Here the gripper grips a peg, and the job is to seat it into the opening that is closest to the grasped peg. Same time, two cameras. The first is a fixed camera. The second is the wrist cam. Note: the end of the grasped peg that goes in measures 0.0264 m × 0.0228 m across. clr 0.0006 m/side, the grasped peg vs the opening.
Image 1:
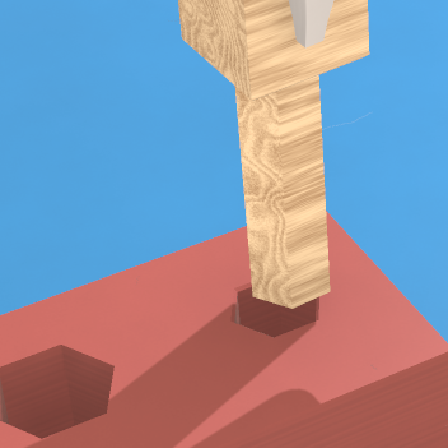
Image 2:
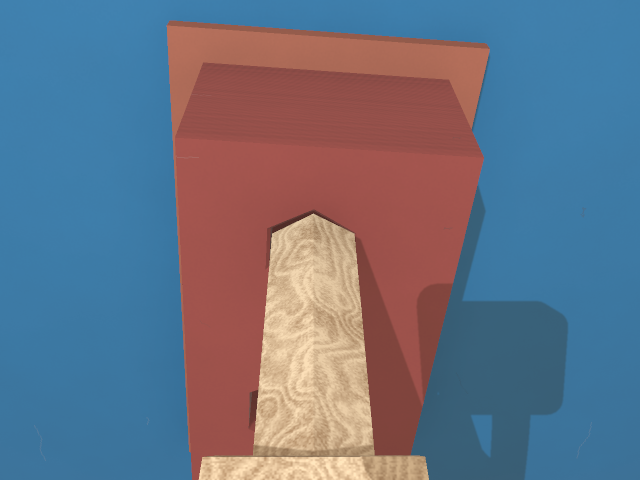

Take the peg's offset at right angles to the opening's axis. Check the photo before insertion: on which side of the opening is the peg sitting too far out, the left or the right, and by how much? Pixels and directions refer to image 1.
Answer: The right, 5 mm
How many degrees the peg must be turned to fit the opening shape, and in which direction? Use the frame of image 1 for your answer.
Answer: 4° clockwise
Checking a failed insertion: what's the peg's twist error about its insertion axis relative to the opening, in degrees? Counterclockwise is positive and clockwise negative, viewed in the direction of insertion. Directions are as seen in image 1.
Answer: 4°
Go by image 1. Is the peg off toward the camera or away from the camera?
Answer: away from the camera
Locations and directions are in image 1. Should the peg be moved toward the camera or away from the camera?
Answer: toward the camera
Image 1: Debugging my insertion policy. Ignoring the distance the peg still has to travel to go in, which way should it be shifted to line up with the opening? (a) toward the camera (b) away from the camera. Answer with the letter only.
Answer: a
